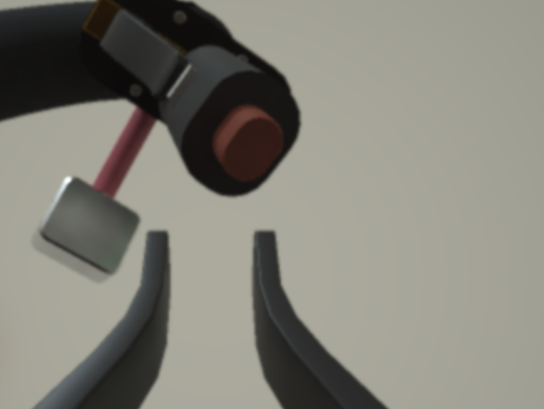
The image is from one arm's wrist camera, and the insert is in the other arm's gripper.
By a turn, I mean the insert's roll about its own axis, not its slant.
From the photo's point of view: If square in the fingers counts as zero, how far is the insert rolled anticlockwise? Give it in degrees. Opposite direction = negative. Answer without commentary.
-4
